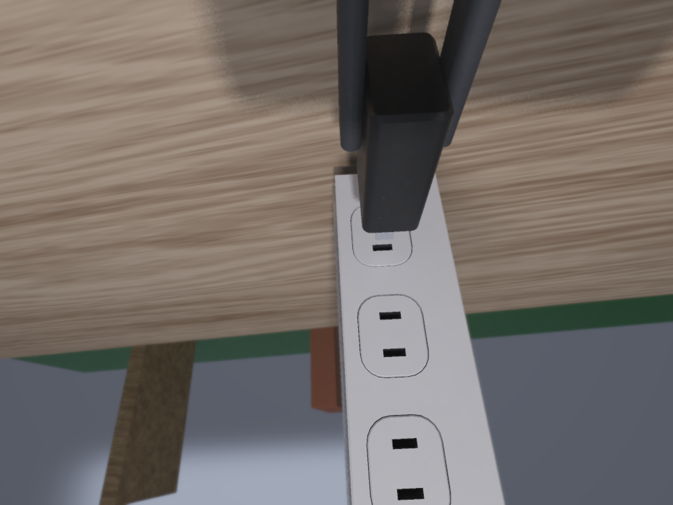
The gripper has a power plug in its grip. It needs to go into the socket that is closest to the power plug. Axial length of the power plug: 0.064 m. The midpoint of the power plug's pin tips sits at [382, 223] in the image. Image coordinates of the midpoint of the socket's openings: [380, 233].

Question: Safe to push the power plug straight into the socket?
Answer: Yes. It's lined up and straight, so push it straight in.
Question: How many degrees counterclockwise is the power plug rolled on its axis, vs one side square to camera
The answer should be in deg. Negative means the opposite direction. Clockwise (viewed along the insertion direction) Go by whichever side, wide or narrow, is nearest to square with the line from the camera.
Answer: +13
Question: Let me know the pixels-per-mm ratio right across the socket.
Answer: 2.6
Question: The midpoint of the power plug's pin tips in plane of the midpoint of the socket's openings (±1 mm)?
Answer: no
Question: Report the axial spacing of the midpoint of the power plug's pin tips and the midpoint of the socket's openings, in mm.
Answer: 7.0
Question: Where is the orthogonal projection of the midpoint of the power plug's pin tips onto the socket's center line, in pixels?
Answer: [382, 223]
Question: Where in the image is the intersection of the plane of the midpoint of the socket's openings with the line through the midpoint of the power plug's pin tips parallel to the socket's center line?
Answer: [380, 232]
